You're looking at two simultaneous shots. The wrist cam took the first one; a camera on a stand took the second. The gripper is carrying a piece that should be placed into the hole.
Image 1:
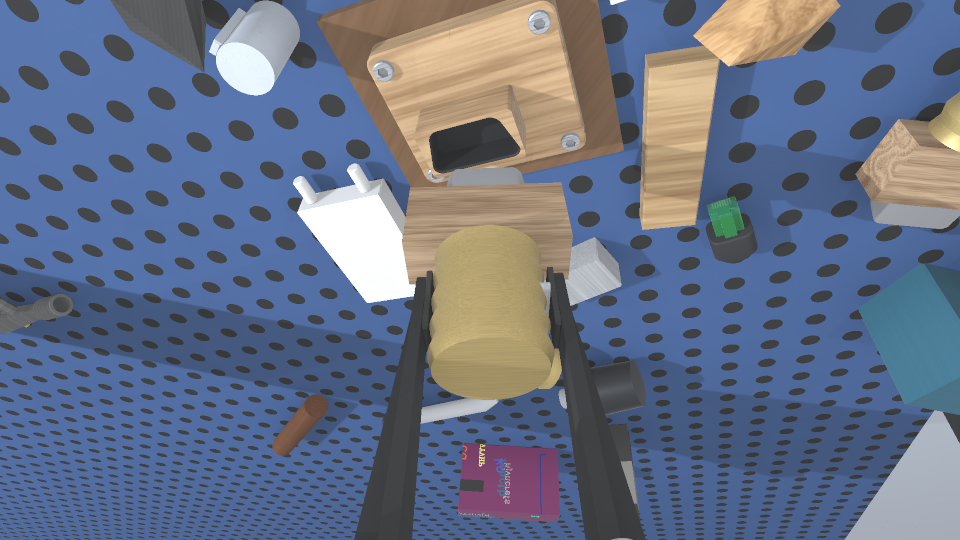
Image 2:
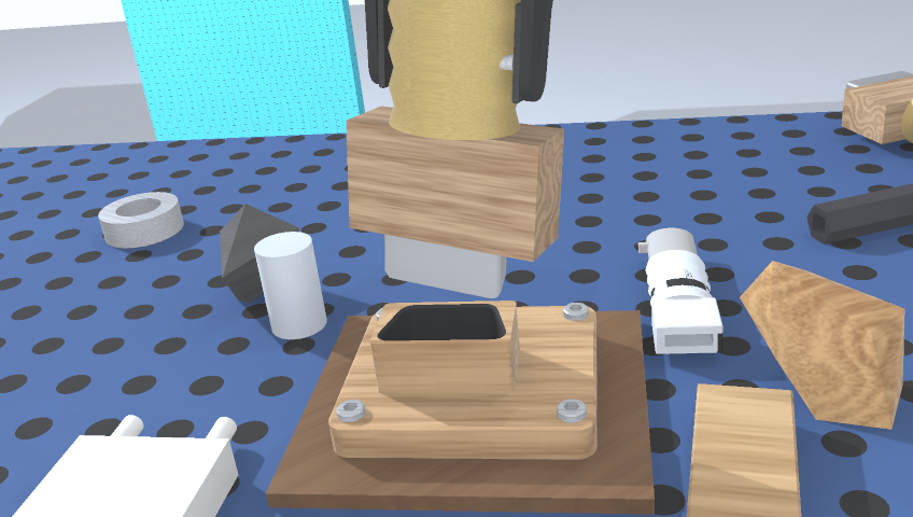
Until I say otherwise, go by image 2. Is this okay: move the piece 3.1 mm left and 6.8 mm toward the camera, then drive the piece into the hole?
No. That move goes the wrong way. Tilt the piece's tail end 7 deg left and 4 deg toward the camera, pivoting on its tip. Turn it 17 deg counterclockwise, as seen from its tail end. Move the piece 3.1 mm left and 6.8 mm away from the camera. Then push it straight in.
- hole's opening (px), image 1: [470, 145]
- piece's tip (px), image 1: [485, 186]
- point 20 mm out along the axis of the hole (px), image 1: [465, 184]
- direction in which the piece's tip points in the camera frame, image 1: [-0.01, -0.68, 0.73]
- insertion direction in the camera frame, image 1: [0.06, -0.76, 0.64]
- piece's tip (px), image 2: [452, 277]
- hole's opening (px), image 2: [444, 321]
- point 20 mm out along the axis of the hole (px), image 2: [435, 250]
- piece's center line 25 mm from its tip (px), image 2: [453, 175]
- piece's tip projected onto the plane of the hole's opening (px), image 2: [458, 334]
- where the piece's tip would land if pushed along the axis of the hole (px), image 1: [488, 156]

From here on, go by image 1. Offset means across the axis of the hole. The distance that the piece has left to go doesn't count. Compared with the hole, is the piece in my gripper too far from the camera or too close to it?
It's too far from the camera.

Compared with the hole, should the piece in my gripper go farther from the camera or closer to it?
It should go closer to the camera.

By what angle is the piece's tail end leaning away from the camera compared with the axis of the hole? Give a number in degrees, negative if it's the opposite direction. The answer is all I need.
-7

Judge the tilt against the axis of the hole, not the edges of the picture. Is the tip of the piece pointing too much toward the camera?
No
